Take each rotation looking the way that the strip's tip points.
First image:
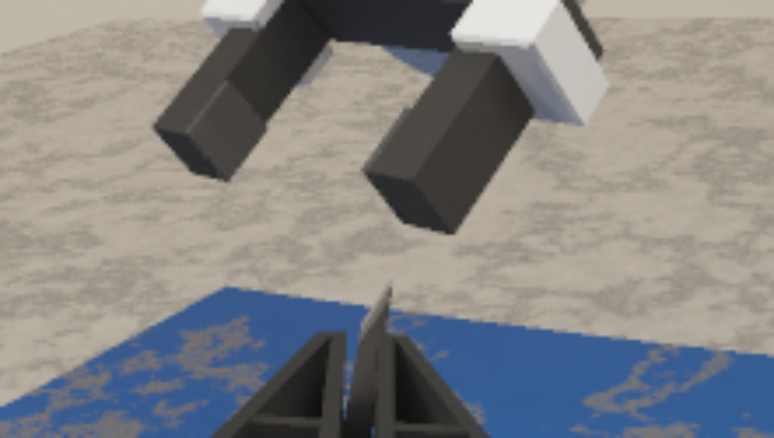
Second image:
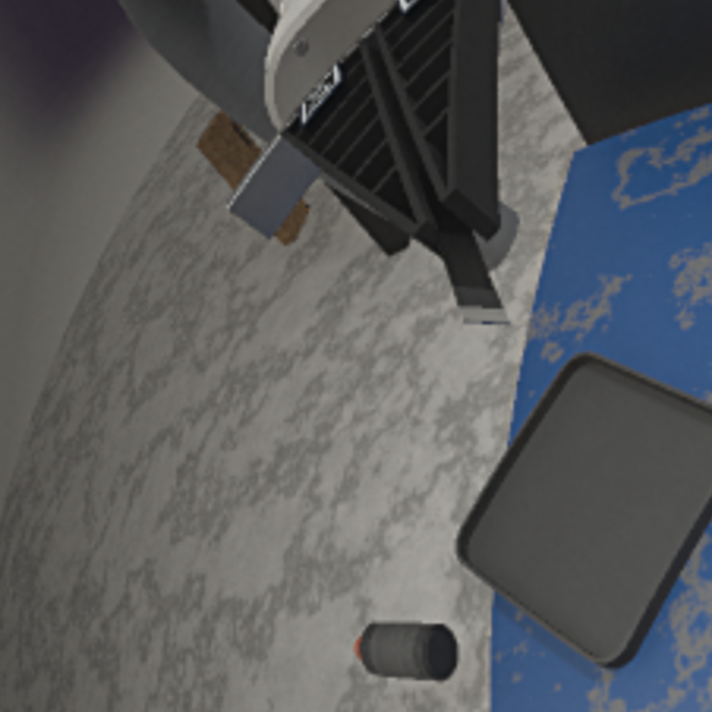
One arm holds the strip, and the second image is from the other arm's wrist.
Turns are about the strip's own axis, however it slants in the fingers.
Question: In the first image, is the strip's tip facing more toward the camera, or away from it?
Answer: Away
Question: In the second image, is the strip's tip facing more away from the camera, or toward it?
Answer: Toward
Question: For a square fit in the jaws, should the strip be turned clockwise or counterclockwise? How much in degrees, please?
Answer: Counterclockwise, 29°
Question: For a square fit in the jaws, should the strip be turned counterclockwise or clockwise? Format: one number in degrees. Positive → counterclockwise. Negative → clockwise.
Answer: 29
